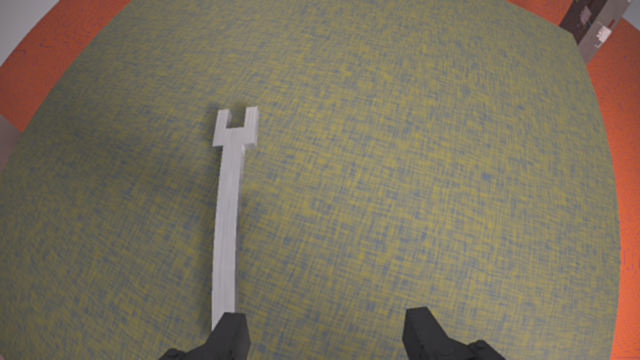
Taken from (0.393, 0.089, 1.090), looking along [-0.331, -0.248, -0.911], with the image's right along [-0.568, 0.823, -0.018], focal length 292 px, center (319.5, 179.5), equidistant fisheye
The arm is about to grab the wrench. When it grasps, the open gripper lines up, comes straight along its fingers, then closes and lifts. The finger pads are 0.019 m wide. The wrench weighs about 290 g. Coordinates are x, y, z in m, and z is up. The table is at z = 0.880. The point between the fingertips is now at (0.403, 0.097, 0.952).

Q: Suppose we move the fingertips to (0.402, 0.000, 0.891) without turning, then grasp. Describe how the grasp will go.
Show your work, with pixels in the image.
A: Open fingertips: (174, 237) and (264, 238)
Their height above the table: 0.011 m
Way in: clear.
The fingers overlap it by 0.006 m from their tips.
Width at the pads: 0.016 m
Once gripped, the pads press on it head-on.
Weight: about 290 g
Center of mass: (229, 206)
The pads can hold that.
Answer: It's held firmly, and lifts cleanly.

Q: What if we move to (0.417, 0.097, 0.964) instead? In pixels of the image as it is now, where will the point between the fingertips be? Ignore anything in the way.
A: (308, 357)
